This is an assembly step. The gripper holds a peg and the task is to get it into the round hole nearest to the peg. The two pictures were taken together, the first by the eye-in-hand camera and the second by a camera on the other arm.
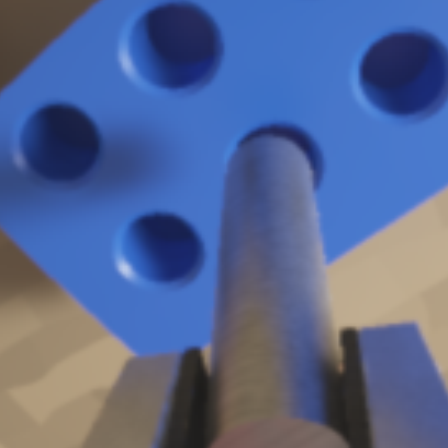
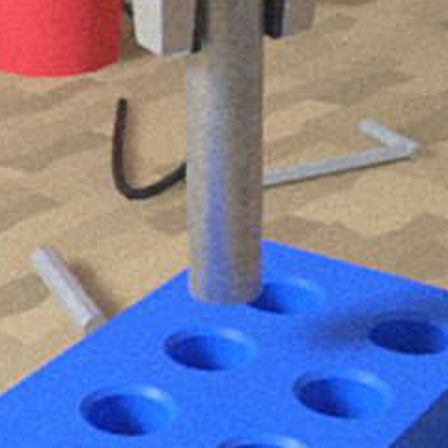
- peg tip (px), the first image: x=267, y=175
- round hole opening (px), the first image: x=273, y=167
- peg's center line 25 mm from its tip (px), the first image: x=270, y=250
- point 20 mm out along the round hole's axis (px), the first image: x=270, y=212
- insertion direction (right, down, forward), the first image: [-0.03, -0.53, 0.85]
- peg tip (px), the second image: x=225, y=289
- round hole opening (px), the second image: x=209, y=347
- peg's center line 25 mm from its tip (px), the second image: x=224, y=173
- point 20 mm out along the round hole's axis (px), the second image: x=213, y=262
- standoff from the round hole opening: 1.64 cm
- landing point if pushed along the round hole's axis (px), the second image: x=221, y=359
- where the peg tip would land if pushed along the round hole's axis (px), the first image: x=270, y=142
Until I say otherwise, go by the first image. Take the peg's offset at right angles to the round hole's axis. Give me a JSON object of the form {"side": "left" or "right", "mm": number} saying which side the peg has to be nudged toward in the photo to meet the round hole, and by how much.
{"side": "right", "mm": 1.0}
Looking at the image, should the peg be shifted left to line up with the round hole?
No
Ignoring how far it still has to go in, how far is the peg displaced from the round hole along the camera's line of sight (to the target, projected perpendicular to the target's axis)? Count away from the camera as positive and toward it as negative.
-5.1 mm
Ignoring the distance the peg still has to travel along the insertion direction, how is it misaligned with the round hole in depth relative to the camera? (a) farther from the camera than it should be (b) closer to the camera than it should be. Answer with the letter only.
b
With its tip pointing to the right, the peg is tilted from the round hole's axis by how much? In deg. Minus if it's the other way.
-3
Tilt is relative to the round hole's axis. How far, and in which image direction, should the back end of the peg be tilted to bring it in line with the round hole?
3° to the left
